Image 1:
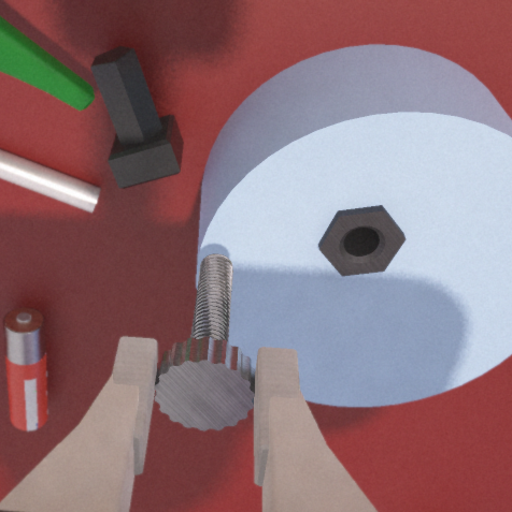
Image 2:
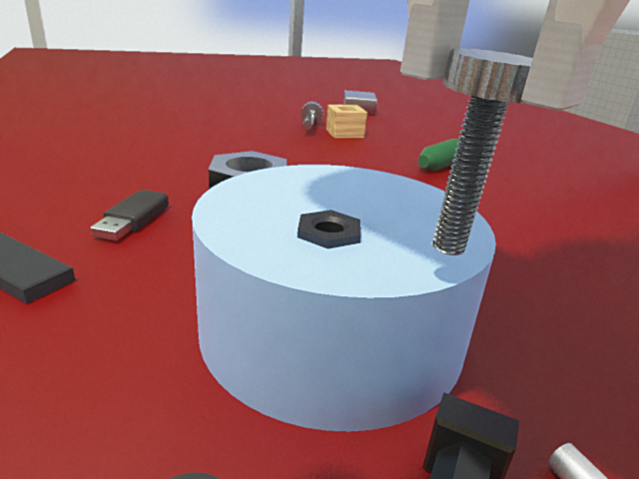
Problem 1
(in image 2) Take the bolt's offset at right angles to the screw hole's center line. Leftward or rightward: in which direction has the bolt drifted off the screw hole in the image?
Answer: Rightward
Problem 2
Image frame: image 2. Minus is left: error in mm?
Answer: 30.4 mm
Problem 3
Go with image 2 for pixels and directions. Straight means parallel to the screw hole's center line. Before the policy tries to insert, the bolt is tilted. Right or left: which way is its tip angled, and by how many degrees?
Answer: Left, 2 degrees
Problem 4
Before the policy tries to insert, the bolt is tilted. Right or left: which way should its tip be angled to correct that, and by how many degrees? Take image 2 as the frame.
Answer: Right, 2 degrees
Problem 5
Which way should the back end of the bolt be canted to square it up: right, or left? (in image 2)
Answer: It should be canted left.
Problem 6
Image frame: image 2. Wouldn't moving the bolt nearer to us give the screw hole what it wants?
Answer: No
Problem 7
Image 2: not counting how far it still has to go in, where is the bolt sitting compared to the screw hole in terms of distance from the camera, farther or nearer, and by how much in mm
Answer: nearer, 15.5 mm
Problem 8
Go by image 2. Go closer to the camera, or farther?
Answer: Farther.
